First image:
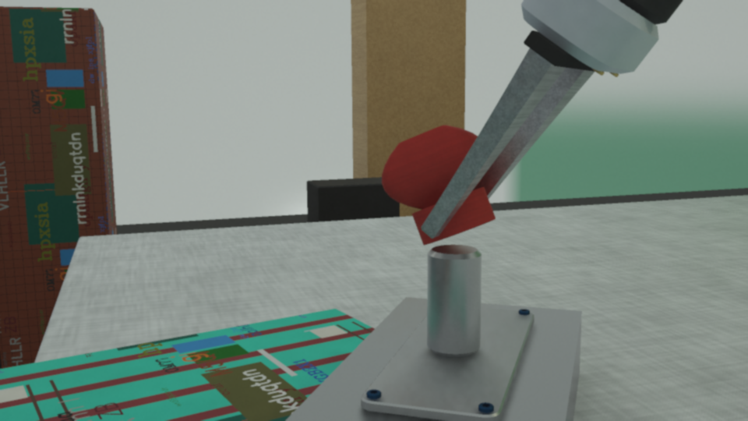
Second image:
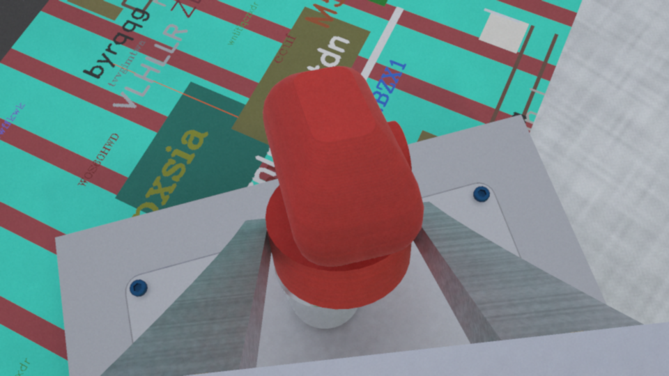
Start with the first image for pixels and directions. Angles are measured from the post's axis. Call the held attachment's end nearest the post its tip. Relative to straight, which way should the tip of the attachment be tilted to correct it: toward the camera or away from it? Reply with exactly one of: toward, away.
away
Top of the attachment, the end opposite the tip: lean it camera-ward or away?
Camera-ward
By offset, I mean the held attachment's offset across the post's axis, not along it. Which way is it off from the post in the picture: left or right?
Right
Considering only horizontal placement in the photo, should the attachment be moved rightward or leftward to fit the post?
It should be moved leftward.
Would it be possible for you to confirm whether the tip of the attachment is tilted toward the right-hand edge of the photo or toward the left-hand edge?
It is tilted toward the right-hand edge.
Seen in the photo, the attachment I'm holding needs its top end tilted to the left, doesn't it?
No
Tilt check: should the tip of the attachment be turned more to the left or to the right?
left
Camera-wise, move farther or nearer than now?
Nearer
